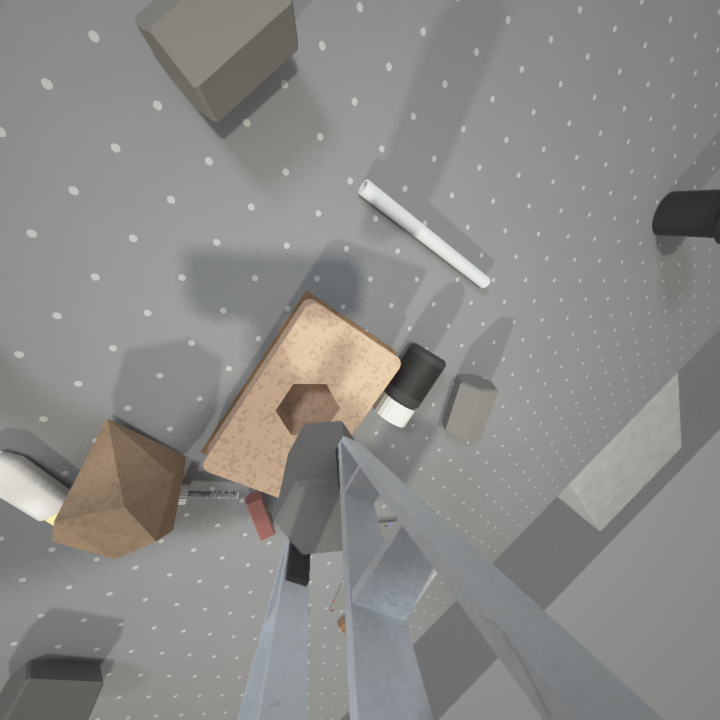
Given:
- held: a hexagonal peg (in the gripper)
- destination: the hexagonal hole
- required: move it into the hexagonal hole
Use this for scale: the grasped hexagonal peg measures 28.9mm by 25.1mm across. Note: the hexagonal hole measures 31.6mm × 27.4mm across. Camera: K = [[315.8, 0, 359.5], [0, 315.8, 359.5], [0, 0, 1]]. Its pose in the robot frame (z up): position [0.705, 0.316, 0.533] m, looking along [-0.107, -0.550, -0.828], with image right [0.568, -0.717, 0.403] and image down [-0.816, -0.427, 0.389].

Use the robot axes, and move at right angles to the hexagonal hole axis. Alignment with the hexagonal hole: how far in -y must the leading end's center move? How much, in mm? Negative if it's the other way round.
-3.4
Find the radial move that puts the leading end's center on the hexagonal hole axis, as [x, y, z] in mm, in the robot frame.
[0.2, 3.4, -0.6]
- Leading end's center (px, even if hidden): (324, 449)
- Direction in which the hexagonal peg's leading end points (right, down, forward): [-0.11, -0.24, 0.96]
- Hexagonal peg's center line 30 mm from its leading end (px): (324, 498)
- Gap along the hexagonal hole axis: 31.9 mm
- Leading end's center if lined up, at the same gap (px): (317, 445)
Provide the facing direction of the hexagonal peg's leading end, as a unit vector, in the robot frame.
[0.03, -0.35, -0.94]
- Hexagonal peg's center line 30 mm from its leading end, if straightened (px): (340, 502)
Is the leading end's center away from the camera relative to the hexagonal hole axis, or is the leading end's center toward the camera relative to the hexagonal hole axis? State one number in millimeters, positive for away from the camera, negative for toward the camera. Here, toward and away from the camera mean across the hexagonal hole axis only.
2.7
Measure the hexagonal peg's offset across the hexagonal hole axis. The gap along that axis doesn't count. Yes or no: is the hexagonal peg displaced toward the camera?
No
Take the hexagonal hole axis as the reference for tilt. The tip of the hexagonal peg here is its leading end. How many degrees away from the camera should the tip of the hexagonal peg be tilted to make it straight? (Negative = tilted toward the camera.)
-6°
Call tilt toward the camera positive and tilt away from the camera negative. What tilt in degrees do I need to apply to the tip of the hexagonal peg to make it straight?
+6°
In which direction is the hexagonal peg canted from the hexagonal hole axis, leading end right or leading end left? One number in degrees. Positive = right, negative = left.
8
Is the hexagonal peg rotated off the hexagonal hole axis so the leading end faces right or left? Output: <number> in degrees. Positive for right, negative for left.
8
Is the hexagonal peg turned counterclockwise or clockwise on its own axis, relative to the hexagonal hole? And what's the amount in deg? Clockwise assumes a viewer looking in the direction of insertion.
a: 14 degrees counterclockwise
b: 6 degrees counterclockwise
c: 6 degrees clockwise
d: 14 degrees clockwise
b
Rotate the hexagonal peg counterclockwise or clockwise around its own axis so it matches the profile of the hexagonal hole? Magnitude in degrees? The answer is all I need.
Clockwise, 6 degrees
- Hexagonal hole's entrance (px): (308, 409)
